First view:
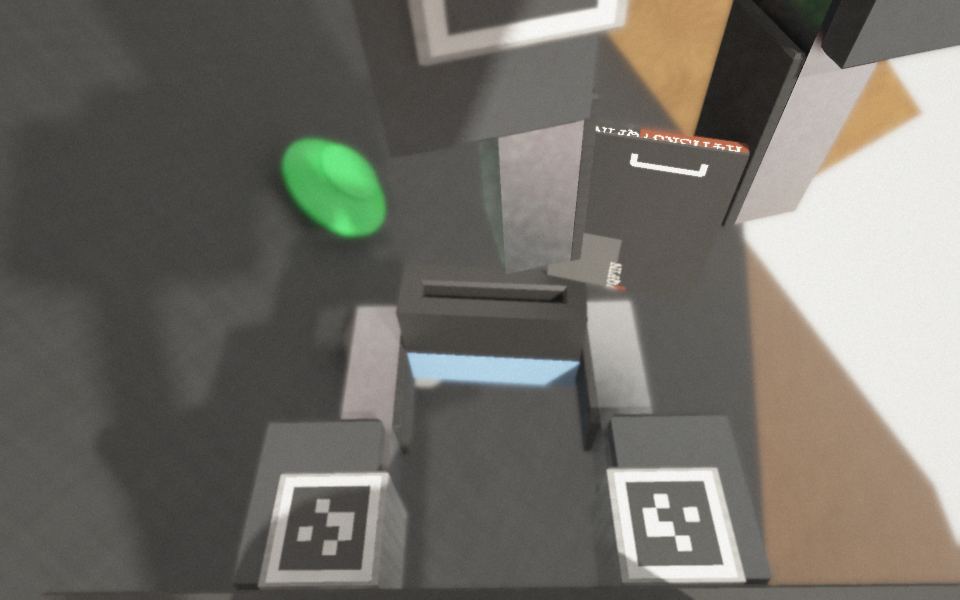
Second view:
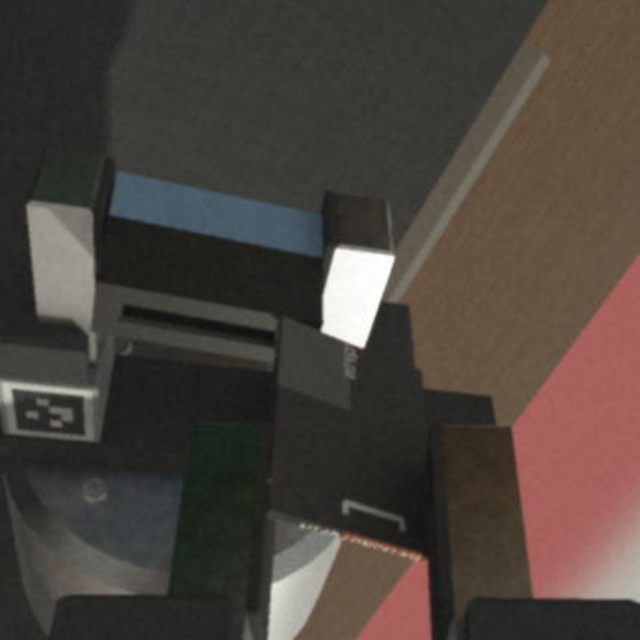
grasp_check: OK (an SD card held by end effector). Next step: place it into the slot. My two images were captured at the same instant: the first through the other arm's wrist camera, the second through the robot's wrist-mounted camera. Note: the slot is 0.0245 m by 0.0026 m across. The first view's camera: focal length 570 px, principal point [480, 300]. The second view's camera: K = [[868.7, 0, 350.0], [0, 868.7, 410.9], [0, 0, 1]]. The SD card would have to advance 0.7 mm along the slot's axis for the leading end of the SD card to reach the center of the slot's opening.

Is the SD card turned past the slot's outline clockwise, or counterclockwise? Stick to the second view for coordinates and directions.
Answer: clockwise
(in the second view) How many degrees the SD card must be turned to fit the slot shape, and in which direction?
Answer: 13° counterclockwise
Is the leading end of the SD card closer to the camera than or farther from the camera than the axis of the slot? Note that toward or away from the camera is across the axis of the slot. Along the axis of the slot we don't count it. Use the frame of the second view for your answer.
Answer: Farther
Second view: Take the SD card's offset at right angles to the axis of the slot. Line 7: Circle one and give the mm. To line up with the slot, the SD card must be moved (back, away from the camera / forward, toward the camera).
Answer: Forward, toward the camera, 2.5 mm
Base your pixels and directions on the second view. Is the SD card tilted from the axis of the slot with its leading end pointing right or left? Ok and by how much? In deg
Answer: 2 degrees right
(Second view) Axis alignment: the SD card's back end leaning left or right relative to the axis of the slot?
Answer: Left
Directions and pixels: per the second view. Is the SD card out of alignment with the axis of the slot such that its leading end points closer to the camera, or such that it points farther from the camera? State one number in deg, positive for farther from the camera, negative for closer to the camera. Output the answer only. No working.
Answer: 0
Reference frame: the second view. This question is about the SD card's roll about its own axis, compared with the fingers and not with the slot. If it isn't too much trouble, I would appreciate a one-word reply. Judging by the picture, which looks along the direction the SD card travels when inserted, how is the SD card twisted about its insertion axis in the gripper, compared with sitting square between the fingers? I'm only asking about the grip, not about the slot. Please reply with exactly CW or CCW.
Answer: CW
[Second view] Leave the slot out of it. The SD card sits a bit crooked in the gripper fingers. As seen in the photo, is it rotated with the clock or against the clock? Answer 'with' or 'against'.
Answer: with
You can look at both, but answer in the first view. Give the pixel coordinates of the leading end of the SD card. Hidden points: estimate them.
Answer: [617, 284]
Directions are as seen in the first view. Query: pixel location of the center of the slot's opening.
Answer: [492, 291]
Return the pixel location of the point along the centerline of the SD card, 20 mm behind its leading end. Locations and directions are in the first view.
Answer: [635, 202]
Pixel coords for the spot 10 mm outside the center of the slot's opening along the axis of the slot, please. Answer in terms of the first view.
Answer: [491, 254]
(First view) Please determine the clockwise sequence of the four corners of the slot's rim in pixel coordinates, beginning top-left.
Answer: [423, 282], [563, 288], [563, 300], [421, 294]
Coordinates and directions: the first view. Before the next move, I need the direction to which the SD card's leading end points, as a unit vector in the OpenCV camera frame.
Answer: [0.07, 0.57, 0.82]
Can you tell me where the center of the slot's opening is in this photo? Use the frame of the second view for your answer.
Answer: [207, 327]
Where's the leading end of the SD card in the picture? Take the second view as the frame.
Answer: [351, 347]
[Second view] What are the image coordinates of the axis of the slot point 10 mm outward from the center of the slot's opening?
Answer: [202, 381]
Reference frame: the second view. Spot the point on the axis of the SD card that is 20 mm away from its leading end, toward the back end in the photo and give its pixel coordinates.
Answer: [350, 458]
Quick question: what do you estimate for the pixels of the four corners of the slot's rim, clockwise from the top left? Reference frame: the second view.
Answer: [122, 306], [291, 336], [287, 347], [120, 318]
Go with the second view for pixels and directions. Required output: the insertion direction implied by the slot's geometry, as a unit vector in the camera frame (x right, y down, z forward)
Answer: [-0.03, -0.80, 0.60]
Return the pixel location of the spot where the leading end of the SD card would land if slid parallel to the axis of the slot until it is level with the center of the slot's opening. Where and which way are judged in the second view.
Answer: [351, 343]
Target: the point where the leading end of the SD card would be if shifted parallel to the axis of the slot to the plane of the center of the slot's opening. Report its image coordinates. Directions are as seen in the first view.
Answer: [616, 287]
